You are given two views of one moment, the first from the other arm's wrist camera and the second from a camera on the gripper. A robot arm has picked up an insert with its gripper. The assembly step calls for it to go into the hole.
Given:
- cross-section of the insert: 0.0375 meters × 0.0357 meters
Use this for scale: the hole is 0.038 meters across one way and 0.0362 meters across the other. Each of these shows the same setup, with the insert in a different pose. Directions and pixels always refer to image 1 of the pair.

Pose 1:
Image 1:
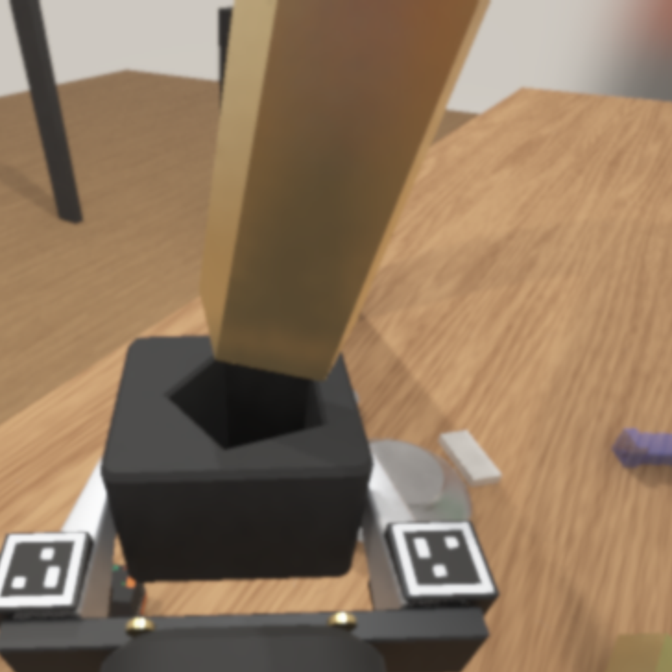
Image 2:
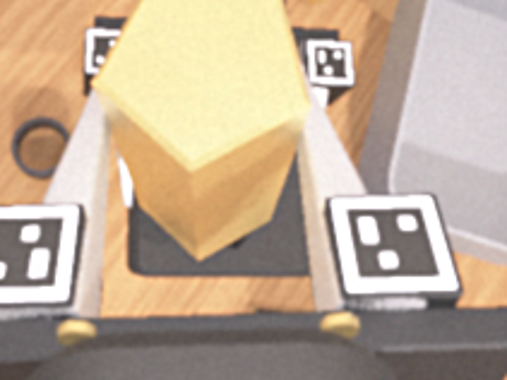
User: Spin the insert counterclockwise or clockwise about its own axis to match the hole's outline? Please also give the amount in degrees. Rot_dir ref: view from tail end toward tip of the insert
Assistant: Counterclockwise, 26 deg

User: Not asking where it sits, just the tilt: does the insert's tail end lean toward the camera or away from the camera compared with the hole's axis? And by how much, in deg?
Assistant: Toward, 8 deg

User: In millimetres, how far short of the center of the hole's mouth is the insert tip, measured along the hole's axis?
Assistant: 15.6 mm

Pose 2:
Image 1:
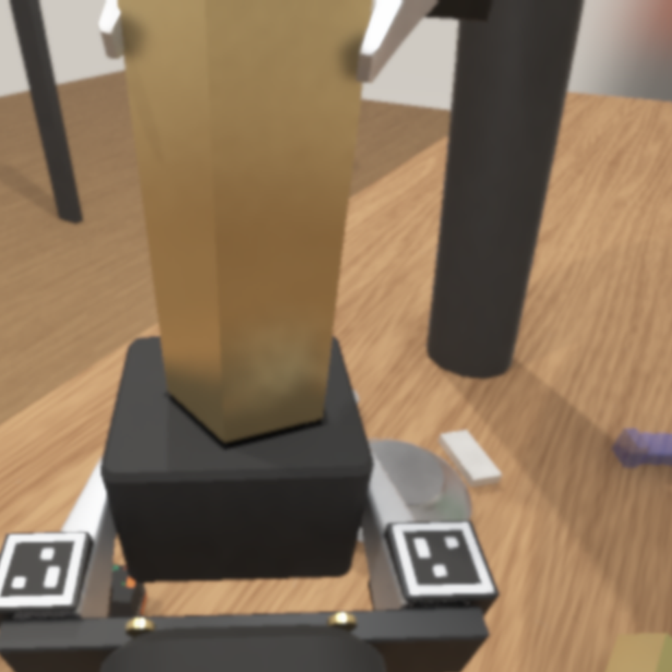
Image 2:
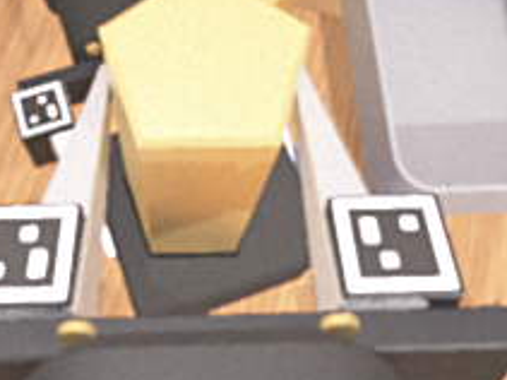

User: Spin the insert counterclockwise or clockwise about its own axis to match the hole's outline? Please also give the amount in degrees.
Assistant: 0 deg

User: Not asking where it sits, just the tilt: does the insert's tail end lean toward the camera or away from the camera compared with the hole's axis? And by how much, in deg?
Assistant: 0 deg

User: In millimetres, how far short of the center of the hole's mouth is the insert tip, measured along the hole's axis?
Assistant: 0.2 mm

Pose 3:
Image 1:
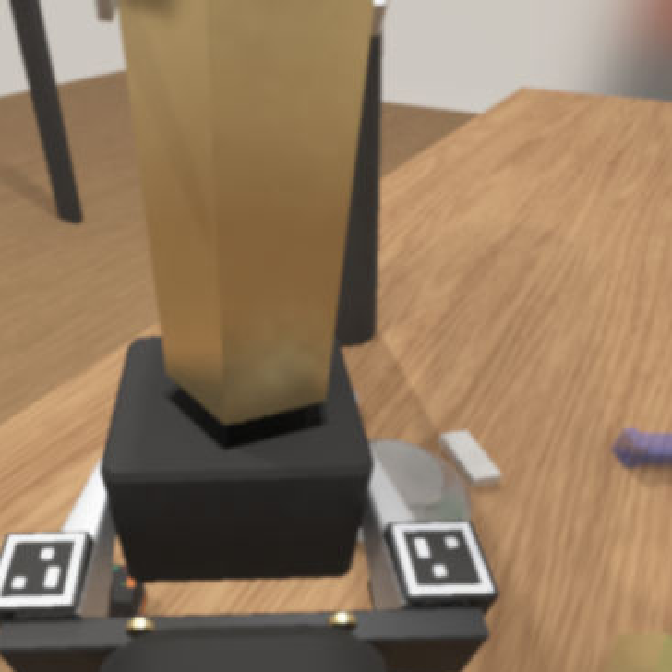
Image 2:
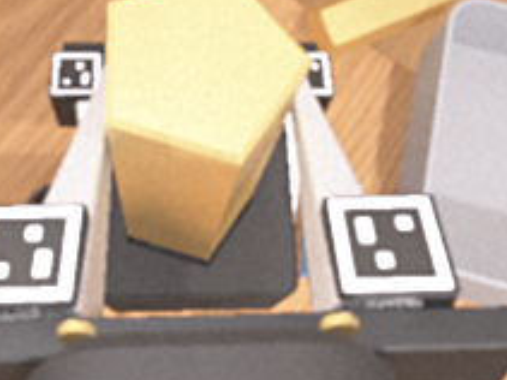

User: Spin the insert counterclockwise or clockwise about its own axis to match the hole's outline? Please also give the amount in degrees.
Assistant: 0 deg

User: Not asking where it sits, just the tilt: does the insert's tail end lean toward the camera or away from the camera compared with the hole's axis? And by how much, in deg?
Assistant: 0 deg

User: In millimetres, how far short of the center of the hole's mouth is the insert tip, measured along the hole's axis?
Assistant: 5.1 mm
